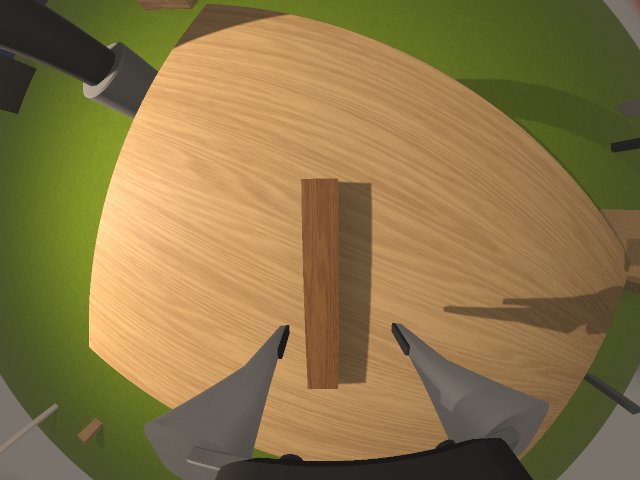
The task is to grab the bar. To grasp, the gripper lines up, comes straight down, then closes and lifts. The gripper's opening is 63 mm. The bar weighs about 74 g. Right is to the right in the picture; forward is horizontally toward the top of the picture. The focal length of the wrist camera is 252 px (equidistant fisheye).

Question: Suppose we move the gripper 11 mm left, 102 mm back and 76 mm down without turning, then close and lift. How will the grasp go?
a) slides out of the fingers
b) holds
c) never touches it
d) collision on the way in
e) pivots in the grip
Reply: b

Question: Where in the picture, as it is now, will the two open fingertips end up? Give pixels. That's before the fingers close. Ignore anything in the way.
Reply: [292, 382] and [353, 382]

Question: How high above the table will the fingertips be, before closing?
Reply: 11 mm

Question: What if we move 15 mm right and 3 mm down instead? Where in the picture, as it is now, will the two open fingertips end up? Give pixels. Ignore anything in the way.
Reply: [313, 327] and [412, 323]

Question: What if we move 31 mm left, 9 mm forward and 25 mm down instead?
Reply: [251, 301] and [340, 302]

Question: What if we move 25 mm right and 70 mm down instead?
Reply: [329, 294] and [399, 292]

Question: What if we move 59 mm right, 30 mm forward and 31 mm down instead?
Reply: [377, 271] and [455, 268]

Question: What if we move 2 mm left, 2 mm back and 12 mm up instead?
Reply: [283, 340] and [392, 338]

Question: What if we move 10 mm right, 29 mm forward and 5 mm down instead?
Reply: [306, 281] and [408, 279]

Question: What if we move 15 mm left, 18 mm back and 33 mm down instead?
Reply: [277, 330] and [360, 330]

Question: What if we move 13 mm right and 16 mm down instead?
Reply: [311, 319] and [403, 316]
